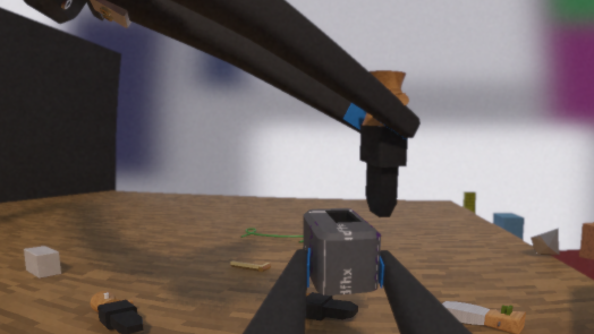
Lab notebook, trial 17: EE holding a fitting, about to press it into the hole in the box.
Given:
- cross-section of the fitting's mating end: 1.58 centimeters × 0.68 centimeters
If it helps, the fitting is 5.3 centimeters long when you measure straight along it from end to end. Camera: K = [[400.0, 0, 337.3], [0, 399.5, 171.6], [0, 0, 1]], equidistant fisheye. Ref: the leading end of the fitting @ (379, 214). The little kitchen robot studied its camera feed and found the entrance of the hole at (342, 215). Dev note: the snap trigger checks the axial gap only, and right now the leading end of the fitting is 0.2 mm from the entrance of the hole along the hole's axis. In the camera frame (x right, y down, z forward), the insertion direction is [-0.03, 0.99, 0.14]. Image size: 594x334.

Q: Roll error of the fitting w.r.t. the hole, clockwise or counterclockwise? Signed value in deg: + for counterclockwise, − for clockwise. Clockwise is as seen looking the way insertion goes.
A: 2
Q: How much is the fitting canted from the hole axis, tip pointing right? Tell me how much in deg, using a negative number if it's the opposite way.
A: 0
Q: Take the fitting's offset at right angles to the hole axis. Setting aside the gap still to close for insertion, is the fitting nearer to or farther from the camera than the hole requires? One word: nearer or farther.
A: farther
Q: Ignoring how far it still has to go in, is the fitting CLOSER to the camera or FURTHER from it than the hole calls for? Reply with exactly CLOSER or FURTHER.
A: FURTHER
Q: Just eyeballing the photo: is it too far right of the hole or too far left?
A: It's too far right.
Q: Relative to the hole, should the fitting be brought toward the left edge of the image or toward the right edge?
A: It should be brought toward the left edge.
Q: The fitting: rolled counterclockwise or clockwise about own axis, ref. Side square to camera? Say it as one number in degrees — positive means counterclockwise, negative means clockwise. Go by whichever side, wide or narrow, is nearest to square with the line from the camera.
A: 22
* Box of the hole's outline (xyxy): [326, 210, 359, 222]
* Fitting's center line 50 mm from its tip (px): (384, 80)
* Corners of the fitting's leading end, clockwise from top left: (369, 211), (380, 211), (390, 217), (379, 217)
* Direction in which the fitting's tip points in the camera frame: [-0.03, 0.99, 0.14]
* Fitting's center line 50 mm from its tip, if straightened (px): (384, 80)
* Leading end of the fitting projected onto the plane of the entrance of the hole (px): (379, 214)
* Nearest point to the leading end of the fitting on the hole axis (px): (342, 215)
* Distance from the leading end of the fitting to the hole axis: 15 mm
